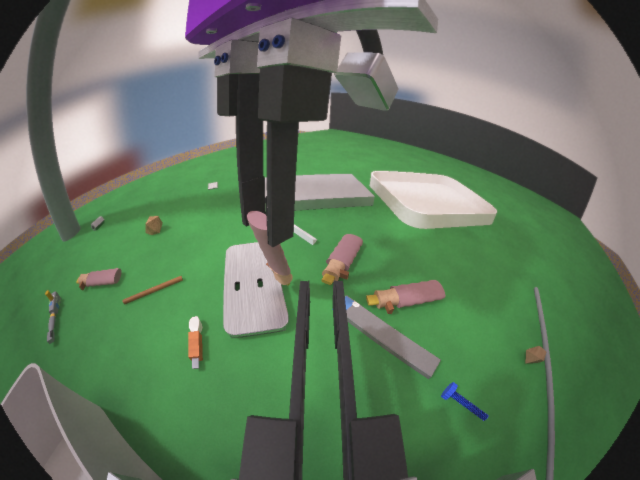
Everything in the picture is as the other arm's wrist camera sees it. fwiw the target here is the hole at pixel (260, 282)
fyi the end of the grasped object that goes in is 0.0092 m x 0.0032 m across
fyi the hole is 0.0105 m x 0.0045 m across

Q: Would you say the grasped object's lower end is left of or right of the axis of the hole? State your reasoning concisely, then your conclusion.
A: Bottom at (285, 281), hole at (260, 282)
Gap along the axis ≈ 1.9 mm
Pushed straight in, it lands at (285, 283)
Its miss has a component of 25.4 px right
Scale that way ≈ 1.26 px/mm
Offset = 25.4 / 1.26 = 20.2 mm
Final answer: Right
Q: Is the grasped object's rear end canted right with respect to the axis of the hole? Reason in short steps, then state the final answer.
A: Bottom at (285, 281)
50 mm back along its center line: (268, 241)
If it were straight, that would be at (281, 227)
The difference has a component of 15.4 px left
At about 1.61 px/mm, that's 15.4 / 1.61 = 9.6 mm
Its rear end leans asin(9.6 / 50) = 11° that way, so its bottom points right
Final answer: No
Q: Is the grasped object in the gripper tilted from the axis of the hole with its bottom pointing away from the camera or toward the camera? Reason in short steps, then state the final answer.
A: If it were straight, the grasped object would be seen about 43° from end-on
It's seen about 31° from end-on
Its rear end leans 43 - 31 = 12° toward the camera, so its bottom points away from the camera
Final answer: Away
